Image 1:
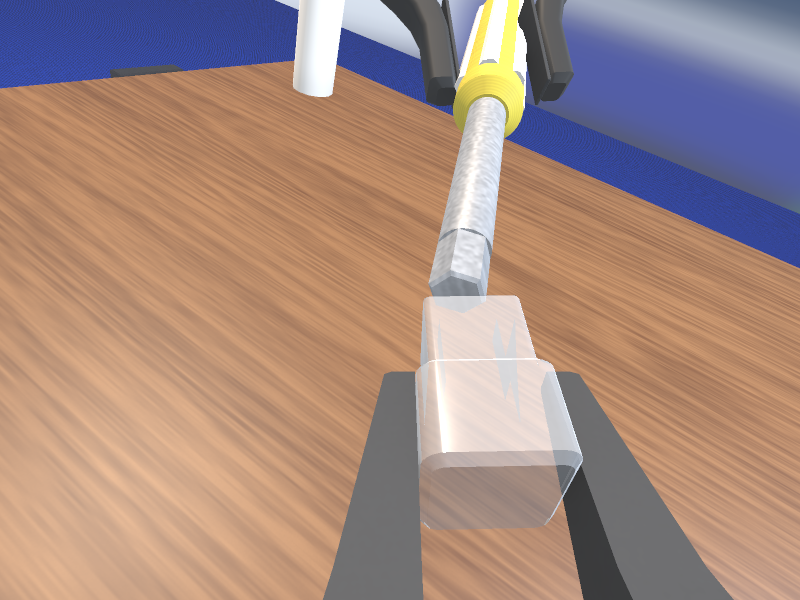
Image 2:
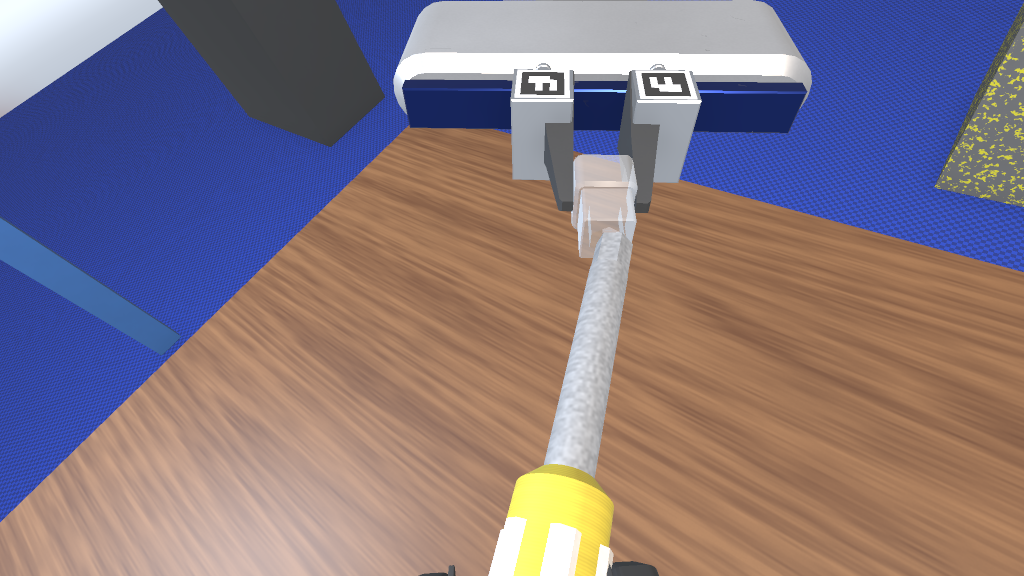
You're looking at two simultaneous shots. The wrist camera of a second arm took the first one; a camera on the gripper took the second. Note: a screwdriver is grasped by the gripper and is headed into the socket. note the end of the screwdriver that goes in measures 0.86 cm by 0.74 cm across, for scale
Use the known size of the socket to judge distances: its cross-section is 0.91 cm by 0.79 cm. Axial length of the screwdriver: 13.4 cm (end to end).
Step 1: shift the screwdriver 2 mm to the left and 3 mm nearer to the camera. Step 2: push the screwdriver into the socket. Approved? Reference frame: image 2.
No. That move goes the wrong way. Tilt the screwdriver's rear end 12° to the right and 5° further from the camera, pivoting on its tip. Turn it 17° anticlockwise, as seen from its rear end. Shift the screwdriver 2 mm to the left and 3 mm further from the camera. Then slide it straight in.

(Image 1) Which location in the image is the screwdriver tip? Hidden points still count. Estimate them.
(456, 295)

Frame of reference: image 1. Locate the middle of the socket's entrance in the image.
(466, 329)

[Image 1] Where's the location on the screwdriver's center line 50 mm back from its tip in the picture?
(483, 132)

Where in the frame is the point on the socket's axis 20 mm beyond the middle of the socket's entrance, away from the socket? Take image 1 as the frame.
(452, 243)

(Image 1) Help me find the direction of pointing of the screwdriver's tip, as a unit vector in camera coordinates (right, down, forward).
[-0.20, 0.70, -0.68]

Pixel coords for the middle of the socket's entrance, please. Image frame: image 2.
(606, 240)

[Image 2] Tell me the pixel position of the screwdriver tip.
(614, 242)

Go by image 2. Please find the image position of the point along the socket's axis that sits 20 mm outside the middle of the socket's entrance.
(613, 304)

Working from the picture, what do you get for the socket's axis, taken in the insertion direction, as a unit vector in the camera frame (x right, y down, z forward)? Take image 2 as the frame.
[0.05, -0.77, 0.63]

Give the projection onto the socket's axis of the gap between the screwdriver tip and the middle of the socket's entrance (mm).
4 mm

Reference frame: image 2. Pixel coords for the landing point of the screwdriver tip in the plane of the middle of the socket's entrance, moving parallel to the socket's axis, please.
(613, 231)

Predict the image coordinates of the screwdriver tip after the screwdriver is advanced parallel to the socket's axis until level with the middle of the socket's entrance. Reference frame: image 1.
(459, 314)

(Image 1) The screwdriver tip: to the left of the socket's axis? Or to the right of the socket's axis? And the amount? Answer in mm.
Left, 1 mm

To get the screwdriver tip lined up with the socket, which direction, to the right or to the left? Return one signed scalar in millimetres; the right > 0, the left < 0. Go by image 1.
1
